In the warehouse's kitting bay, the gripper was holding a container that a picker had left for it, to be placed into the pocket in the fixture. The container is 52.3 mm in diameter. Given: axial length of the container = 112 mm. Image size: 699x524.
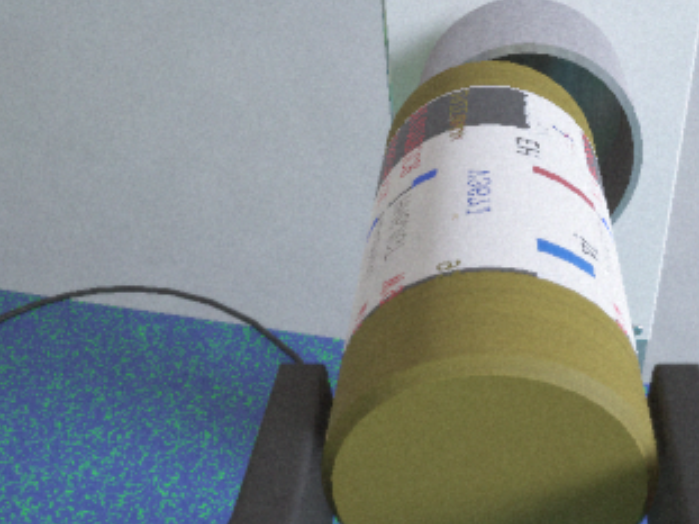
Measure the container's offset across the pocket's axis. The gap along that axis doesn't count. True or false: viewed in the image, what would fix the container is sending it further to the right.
True
